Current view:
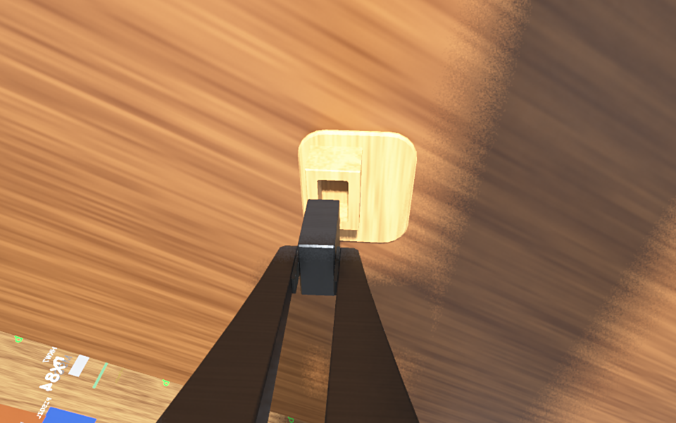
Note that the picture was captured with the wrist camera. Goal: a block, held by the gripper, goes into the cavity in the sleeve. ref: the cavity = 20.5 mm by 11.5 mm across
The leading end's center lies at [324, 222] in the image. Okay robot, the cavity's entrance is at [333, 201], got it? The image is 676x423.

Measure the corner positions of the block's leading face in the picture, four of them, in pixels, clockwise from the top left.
[308, 199], [338, 200], [338, 244], [311, 243]
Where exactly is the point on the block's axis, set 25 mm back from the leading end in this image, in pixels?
[316, 272]
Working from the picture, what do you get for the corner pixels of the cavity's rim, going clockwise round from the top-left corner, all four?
[316, 179], [348, 180], [348, 222], [319, 221]
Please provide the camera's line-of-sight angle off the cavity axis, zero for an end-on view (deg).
41°
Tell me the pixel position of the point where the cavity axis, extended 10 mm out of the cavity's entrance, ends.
[330, 219]
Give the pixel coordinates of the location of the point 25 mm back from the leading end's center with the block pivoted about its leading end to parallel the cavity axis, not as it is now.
[315, 279]
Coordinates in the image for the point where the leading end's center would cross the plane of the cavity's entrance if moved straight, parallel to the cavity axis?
[328, 193]
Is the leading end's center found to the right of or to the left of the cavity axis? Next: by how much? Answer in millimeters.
Left, 2 mm
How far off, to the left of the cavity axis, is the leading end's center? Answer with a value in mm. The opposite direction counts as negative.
2
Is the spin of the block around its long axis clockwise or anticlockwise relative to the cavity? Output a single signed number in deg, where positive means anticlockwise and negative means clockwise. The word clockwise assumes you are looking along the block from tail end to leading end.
0
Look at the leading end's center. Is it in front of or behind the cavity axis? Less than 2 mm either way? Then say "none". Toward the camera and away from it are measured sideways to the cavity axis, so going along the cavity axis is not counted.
In front
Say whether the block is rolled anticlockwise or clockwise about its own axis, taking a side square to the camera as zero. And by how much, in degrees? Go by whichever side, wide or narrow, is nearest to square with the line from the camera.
Anticlockwise, 8°
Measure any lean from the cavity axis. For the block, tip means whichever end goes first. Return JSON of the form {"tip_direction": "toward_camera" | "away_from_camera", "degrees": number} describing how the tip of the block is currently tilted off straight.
{"tip_direction": "away_from_camera", "degrees": 8}
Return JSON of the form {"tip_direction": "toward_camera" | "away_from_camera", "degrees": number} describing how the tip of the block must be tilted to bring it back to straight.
{"tip_direction": "toward_camera", "degrees": 8}
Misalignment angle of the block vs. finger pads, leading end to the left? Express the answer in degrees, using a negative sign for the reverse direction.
0
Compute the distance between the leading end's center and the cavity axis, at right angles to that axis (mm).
4 mm
